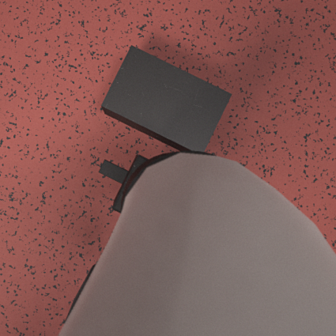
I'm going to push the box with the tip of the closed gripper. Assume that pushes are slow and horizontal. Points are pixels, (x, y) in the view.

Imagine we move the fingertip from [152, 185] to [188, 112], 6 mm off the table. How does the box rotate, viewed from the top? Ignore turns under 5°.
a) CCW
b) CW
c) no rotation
a

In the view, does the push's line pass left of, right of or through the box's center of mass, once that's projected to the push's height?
Right of it

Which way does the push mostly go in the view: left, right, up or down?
up
